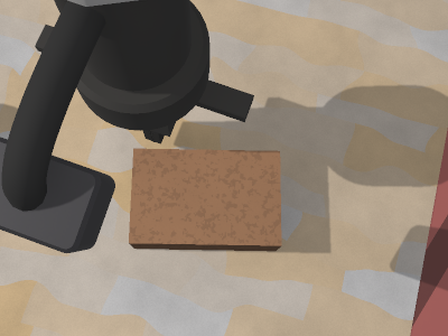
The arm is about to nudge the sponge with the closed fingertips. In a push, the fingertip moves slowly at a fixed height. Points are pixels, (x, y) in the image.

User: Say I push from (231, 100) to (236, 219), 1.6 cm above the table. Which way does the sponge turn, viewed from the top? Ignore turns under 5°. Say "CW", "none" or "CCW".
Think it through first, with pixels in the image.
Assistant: In the image, it goes mostly down.
The center of mass is at (205, 200).
The push's line passes right of the center of mass.
Pushing down, right of the center of mass, turns it clockwise.
Answer: CW
